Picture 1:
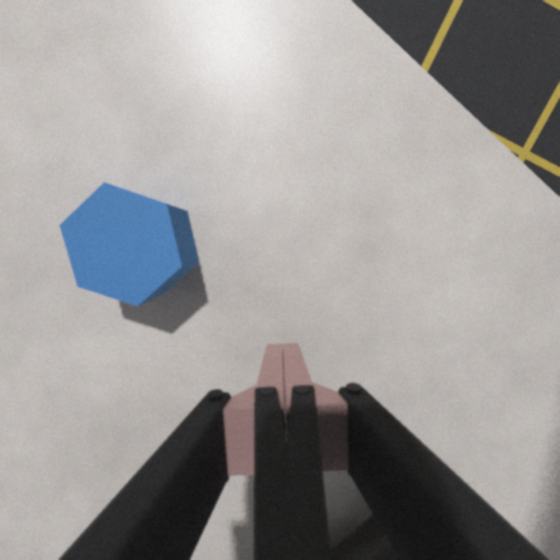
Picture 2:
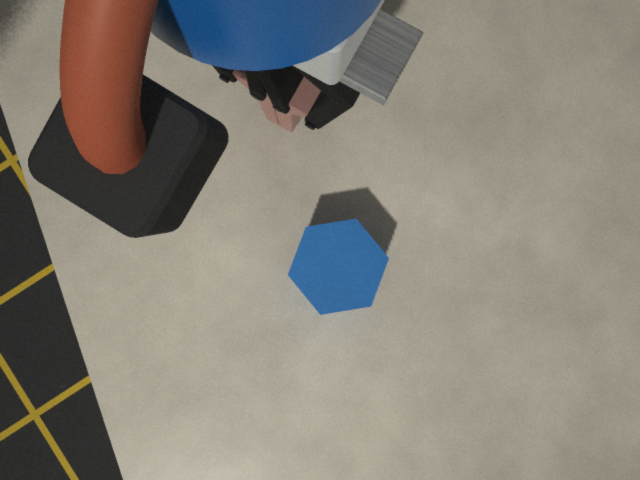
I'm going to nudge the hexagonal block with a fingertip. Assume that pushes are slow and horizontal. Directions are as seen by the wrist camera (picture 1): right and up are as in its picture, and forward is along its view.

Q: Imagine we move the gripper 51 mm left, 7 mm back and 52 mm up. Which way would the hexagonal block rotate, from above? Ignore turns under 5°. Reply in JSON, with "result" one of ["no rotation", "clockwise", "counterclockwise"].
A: {"result": "counterclockwise"}

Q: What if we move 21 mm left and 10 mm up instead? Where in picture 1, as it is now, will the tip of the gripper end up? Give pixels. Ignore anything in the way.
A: (237, 344)

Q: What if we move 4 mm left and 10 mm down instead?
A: (274, 387)

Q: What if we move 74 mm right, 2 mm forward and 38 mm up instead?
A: (441, 281)

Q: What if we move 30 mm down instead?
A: (283, 430)
